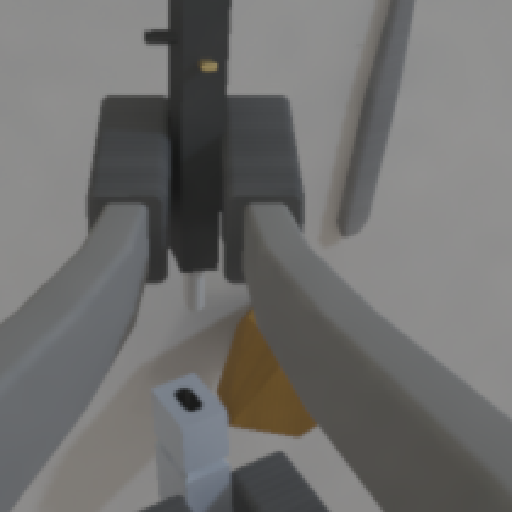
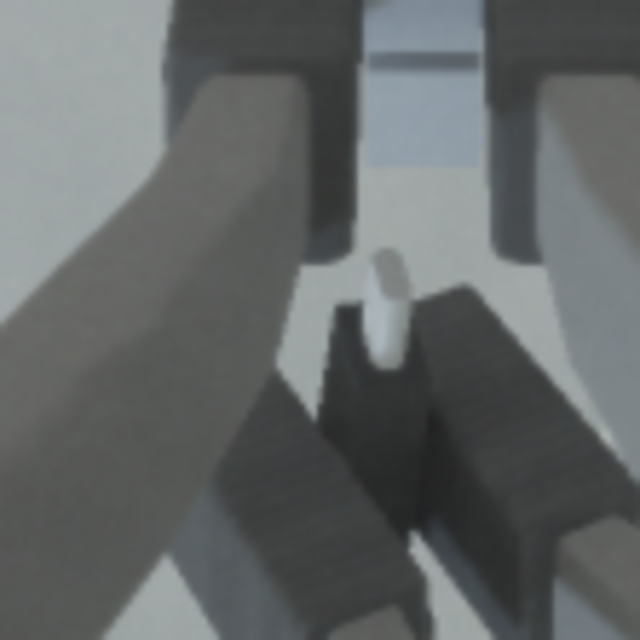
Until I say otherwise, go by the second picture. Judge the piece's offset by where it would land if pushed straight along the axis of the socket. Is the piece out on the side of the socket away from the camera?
Yes

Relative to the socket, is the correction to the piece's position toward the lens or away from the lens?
Toward the lens

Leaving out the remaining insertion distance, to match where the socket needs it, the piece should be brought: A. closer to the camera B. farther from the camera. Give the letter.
A

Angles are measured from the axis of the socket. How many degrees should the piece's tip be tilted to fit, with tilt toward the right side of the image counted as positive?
-6°

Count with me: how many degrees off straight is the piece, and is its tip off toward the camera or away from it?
3 degrees, toward the camera.

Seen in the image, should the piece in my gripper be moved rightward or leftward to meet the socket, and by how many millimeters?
Rightward, 1.7 mm

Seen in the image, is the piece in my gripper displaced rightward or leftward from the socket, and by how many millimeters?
Leftward, 1.7 mm
